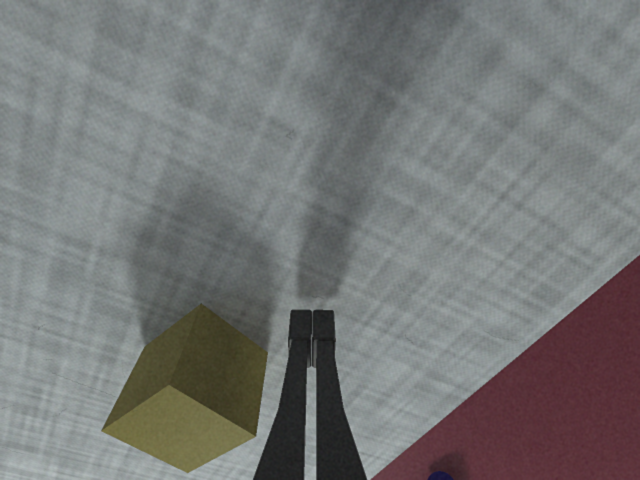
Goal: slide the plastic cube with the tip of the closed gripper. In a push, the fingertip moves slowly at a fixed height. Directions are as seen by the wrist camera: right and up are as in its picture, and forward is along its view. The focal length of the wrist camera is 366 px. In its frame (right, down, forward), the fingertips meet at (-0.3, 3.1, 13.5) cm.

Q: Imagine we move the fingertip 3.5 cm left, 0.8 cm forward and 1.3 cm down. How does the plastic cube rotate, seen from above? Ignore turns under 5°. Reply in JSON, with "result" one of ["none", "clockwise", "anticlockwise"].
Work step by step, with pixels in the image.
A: The push goes from (312, 323) to (224, 353).
In the image, it goes mostly left.
The center of mass is at (194, 387). Projected to the push's height, it's at (201, 366).
The push's line passes through the center of mass.
Pushing left, through the center of mass, slides it with almost no turn.
Answer: {"result": "none"}

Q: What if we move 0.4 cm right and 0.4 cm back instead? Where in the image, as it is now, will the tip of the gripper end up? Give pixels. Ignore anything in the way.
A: (321, 326)
